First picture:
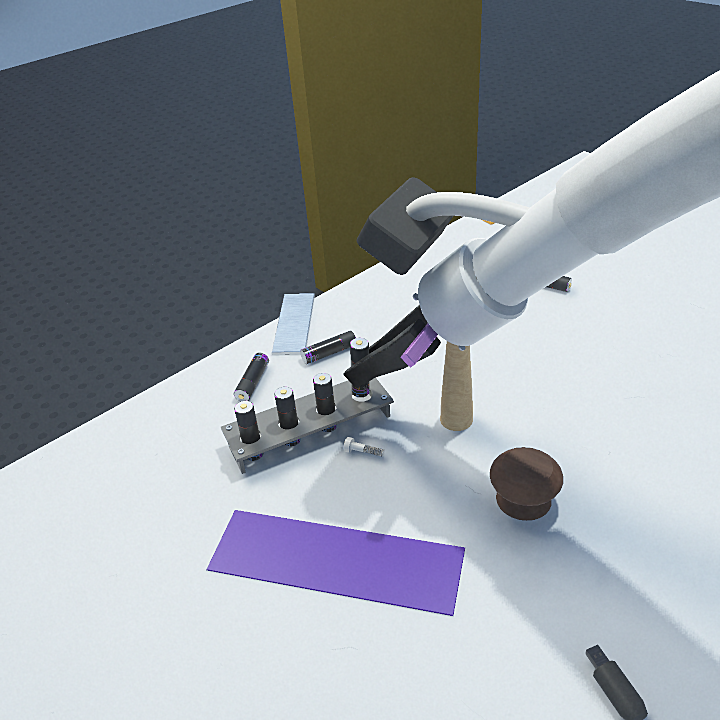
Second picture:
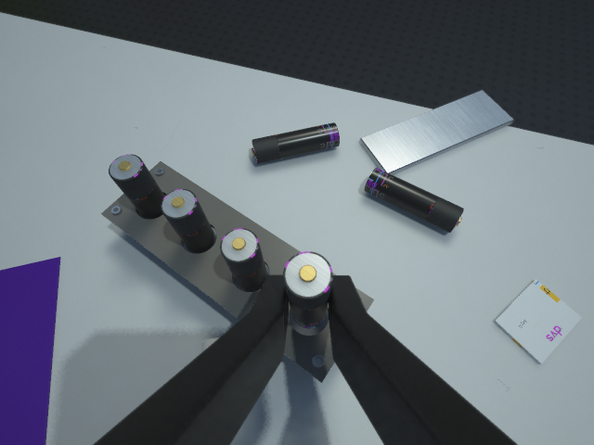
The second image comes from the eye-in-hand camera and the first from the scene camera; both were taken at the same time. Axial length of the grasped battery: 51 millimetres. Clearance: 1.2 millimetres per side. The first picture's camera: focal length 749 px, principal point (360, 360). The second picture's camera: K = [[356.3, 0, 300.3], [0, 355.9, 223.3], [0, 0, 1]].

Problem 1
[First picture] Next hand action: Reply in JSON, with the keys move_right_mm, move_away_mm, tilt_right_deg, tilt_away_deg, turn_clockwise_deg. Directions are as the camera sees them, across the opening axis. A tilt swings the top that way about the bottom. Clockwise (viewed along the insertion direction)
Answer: {"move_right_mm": 0.8, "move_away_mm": -0.6, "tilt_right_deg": -2, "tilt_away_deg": 2, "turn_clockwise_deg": 0}
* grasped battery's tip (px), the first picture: (360, 391)
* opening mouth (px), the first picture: (362, 394)
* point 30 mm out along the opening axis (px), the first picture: (359, 365)
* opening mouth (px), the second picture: (309, 314)
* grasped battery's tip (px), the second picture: (309, 310)
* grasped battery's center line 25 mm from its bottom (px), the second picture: (308, 295)
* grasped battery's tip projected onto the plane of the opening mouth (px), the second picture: (309, 312)
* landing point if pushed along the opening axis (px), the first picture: (360, 394)
